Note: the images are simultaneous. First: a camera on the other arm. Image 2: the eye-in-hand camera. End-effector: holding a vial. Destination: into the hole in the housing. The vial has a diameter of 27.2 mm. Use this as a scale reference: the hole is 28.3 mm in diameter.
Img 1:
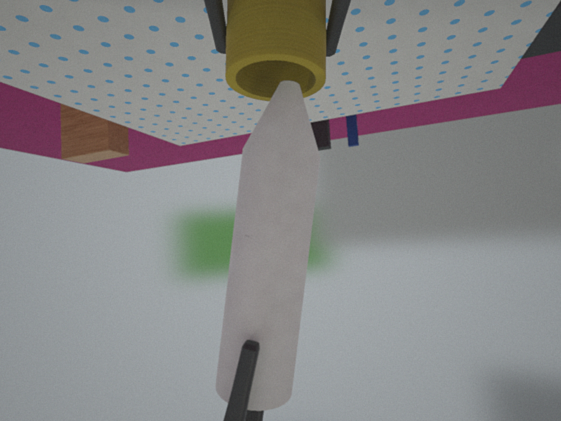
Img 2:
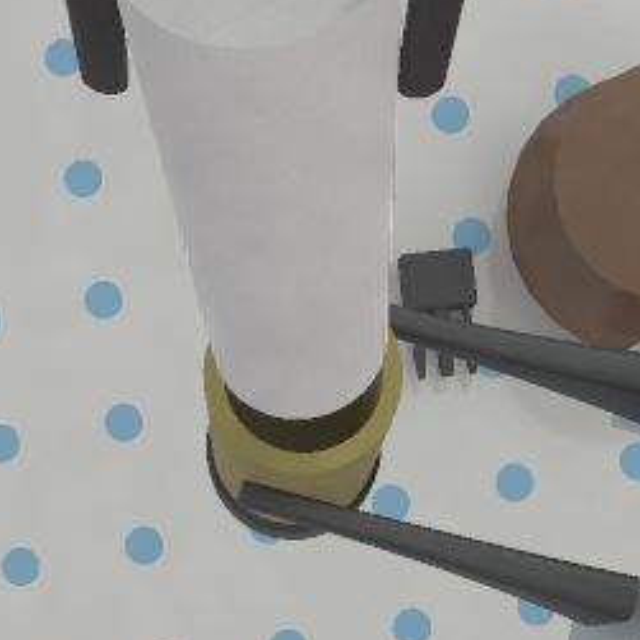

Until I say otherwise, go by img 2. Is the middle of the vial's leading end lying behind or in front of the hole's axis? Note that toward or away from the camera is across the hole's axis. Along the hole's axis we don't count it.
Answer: In front
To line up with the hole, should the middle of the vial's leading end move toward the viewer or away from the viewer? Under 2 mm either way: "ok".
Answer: Away
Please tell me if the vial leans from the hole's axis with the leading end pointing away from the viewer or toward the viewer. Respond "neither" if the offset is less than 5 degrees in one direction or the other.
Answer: Toward
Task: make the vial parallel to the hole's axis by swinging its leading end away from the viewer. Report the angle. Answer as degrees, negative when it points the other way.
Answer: 6.4
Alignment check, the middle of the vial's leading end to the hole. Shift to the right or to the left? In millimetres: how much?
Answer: 1 mm left
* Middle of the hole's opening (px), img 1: (275,81)
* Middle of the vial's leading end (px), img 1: (289,84)
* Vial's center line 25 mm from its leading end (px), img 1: (281,155)
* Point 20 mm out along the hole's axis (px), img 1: (274,136)
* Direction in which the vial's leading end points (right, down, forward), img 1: [0.12, -0.99, -0.02]
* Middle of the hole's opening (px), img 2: (303,373)
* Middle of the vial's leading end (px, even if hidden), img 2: (306,399)
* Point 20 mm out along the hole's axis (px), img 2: (308,335)
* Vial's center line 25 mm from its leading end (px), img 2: (299,334)
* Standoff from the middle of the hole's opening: 2 mm
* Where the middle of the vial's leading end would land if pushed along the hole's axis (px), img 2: (306,402)
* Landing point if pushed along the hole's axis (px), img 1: (289,79)
